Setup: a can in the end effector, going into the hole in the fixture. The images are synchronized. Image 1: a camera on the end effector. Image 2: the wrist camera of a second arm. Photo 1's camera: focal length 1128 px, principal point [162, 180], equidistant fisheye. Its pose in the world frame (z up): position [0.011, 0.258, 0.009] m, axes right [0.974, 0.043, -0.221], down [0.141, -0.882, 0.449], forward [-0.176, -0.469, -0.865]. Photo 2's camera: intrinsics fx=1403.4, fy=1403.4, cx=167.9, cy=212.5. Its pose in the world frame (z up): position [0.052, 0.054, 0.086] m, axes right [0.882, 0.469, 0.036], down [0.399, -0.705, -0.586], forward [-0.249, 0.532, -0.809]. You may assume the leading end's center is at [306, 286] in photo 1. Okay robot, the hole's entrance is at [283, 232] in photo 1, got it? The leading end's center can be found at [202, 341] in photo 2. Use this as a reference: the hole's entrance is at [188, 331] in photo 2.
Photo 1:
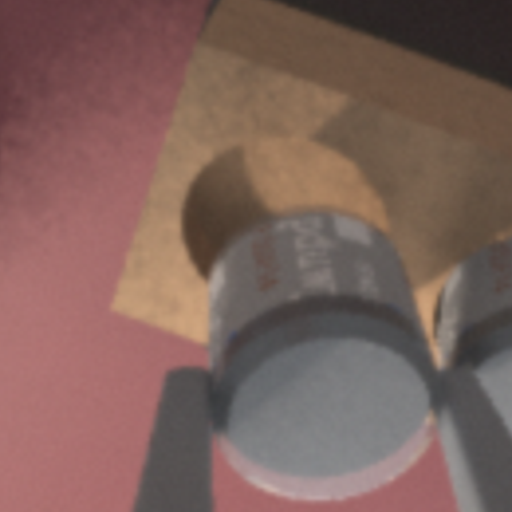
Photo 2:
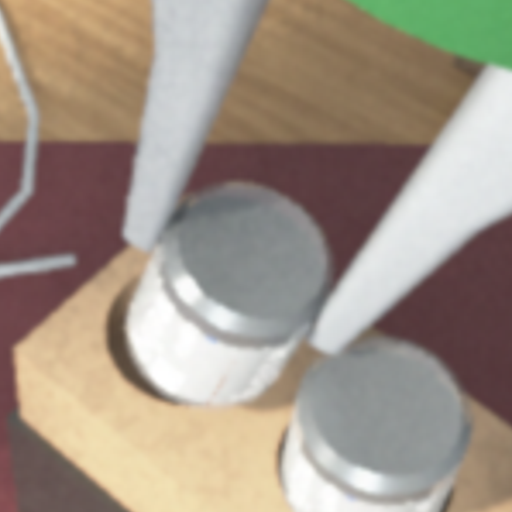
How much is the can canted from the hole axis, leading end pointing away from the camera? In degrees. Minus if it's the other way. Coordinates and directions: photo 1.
3.7
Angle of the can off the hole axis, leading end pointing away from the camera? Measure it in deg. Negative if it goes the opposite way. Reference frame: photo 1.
3.7
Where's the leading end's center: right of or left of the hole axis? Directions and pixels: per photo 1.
right
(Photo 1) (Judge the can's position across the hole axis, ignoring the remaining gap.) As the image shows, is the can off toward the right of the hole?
Yes
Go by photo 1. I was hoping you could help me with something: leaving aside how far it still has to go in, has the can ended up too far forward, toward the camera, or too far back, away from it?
back
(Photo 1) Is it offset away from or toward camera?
Away
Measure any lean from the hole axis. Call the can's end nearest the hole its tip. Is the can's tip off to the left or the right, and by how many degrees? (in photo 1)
The left, 11.2°
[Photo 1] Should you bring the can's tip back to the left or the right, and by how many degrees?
The right, 11.2°
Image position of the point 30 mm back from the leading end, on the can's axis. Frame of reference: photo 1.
[328, 414]
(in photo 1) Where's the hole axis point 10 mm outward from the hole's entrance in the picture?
[274, 267]
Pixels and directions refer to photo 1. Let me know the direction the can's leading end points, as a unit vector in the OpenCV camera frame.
[0.02, -0.43, 0.90]
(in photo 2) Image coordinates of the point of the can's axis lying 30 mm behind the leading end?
[250, 255]
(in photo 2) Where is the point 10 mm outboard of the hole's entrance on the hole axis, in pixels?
[191, 302]
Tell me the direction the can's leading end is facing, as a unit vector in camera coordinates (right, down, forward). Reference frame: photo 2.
[-0.23, 0.53, 0.82]
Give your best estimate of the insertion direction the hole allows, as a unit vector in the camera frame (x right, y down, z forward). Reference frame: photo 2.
[-0.04, 0.59, 0.81]
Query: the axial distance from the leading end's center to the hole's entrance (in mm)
6.6 mm
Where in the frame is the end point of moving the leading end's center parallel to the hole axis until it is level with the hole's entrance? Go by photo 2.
[200, 360]
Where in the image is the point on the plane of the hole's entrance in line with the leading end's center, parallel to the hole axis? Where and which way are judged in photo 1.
[311, 262]
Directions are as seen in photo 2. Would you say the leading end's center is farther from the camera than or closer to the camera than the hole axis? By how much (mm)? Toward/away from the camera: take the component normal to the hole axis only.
closer, 5.8 mm
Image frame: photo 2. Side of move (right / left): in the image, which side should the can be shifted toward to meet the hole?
Left
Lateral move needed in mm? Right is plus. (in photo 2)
-2.6 mm
